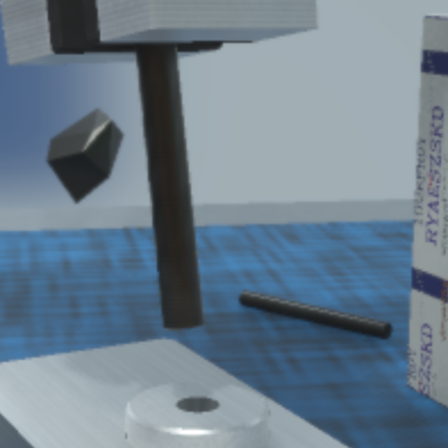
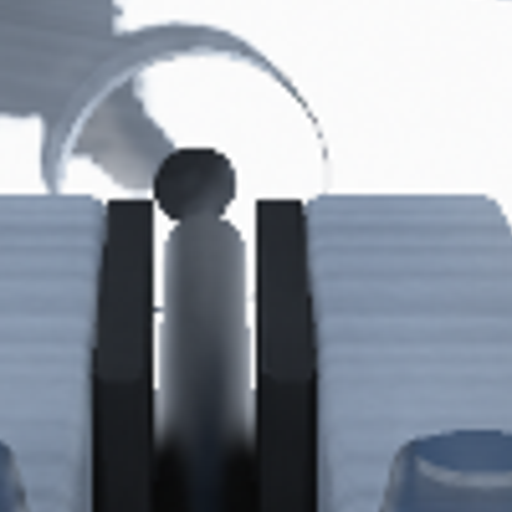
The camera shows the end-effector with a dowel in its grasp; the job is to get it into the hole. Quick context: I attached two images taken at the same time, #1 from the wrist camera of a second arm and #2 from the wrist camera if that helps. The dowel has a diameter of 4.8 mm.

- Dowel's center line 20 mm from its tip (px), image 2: [204, 362]
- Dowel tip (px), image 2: [204, 252]
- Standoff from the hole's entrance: 9 mm
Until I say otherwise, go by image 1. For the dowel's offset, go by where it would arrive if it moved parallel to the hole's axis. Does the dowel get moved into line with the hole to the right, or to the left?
right
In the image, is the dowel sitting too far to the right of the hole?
No
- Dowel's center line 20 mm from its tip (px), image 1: [166, 154]
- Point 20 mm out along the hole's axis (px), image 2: [266, 292]
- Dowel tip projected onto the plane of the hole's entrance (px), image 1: [183, 403]
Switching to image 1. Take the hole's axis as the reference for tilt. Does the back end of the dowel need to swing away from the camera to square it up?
No
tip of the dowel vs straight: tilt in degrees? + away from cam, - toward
-10°
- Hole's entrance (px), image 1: [197, 404]
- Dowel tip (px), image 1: [184, 327]
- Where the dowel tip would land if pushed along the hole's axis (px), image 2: [174, 203]
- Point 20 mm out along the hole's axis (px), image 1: [198, 237]
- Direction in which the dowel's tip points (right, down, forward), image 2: [0.00, -0.30, 0.95]
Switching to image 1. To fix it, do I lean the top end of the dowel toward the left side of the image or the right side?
Right side
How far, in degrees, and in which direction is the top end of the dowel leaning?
6° to the left
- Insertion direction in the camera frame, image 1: [0.00, 0.98, 0.22]
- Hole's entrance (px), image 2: [195, 185]
